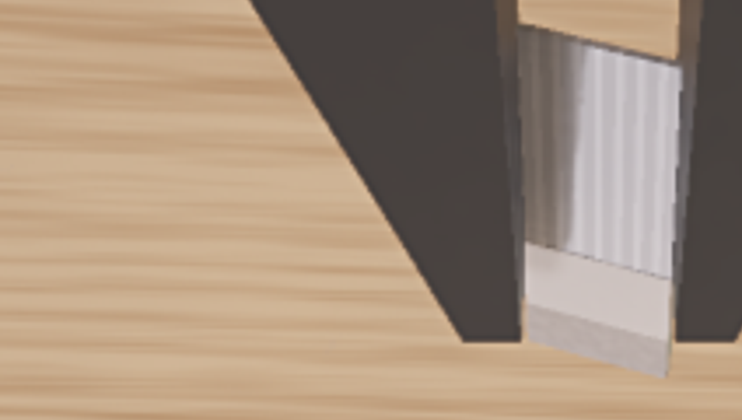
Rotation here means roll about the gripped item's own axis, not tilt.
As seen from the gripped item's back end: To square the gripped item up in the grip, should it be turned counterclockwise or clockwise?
counterclockwise
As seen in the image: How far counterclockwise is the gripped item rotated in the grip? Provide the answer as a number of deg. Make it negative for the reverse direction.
-19.8
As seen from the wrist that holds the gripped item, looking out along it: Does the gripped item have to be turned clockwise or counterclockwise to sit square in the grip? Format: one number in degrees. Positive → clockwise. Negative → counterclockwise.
-19.8
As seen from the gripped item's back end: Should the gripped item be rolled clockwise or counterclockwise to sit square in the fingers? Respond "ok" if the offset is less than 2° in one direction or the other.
counterclockwise
